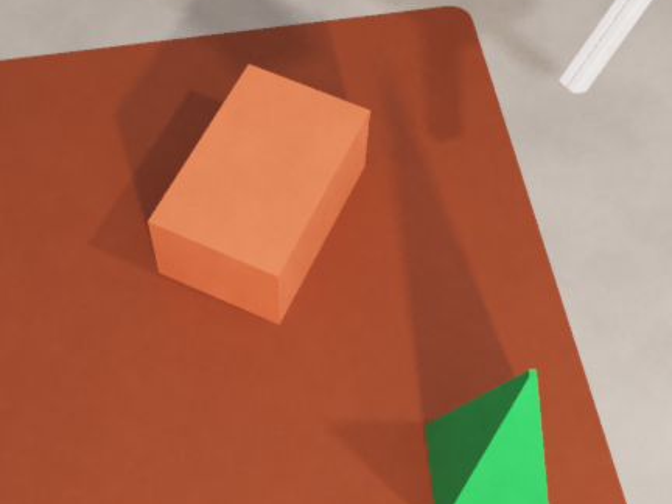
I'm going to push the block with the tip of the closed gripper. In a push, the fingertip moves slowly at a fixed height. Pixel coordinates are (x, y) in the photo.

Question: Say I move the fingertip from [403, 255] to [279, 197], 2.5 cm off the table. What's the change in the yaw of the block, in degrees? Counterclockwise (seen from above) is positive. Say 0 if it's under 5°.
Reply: 0
